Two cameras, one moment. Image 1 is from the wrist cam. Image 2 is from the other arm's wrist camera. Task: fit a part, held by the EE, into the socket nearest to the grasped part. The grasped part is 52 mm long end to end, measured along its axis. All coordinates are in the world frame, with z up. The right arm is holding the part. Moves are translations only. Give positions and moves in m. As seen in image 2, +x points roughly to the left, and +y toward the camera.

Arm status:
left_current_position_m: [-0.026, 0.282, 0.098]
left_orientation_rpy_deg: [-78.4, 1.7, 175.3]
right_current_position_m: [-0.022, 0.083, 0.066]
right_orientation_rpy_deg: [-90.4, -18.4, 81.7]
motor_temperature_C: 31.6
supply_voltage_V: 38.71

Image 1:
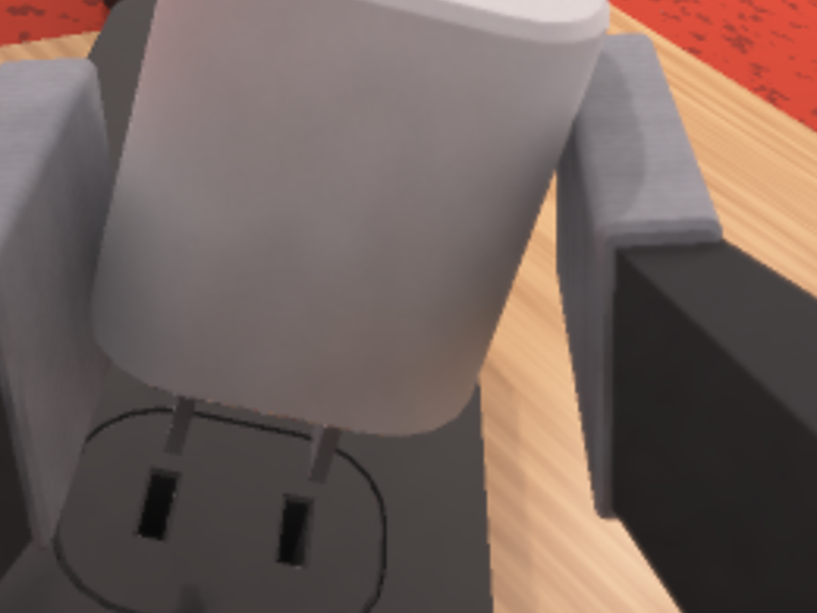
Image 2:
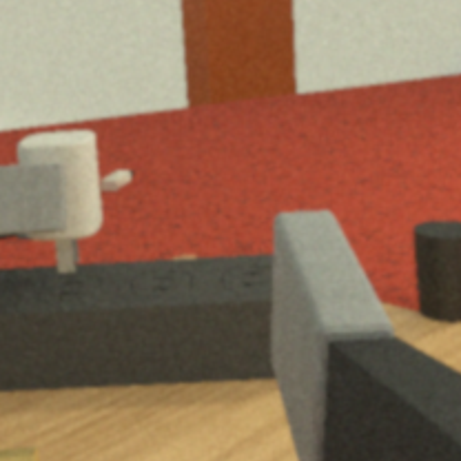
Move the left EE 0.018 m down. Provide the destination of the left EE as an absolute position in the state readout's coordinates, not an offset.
[-0.026, 0.282, 0.080]
